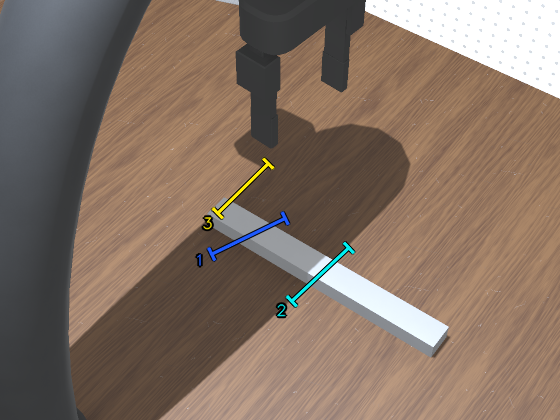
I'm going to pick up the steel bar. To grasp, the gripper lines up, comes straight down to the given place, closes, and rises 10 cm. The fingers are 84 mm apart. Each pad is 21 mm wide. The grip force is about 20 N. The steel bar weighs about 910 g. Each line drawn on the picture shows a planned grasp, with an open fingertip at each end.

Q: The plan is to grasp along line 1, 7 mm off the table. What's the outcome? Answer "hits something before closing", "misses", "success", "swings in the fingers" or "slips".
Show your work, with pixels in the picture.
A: Open fingertips: (211, 254) and (285, 218)
Way in: clear.
The fingers overlap it by 10 mm from their tips.
Width at the pads: 37 mm
Once gripped, the pads press on it about 20° from head-on.
Weight: about 910 g
Center of mass: (321, 272), 81 mm horizontally from the middle of where it's gripped
That's more twist than the pads can resist.
Answer: swings in the fingers
